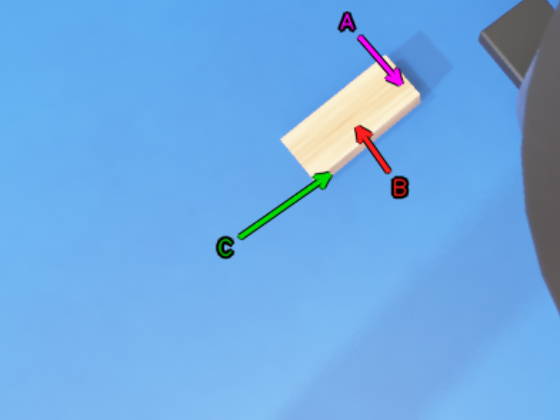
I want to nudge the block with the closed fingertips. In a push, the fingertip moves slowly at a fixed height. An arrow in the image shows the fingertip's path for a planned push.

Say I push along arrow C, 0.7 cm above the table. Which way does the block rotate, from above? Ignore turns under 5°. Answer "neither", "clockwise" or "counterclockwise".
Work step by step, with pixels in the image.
The push goes from (240, 236) to (328, 175).
In the image, it goes mostly right.
The center of mass is at (352, 120).
The push's line passes below the center of mass.
Pushing right, below the center of mass, turns it counterclockwise.
Answer: counterclockwise
